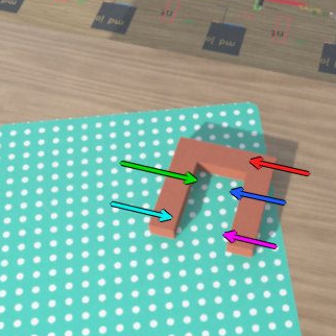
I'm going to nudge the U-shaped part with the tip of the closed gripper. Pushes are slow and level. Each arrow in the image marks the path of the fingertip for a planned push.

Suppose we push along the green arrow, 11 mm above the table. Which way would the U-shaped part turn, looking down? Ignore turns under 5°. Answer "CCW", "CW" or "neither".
neither
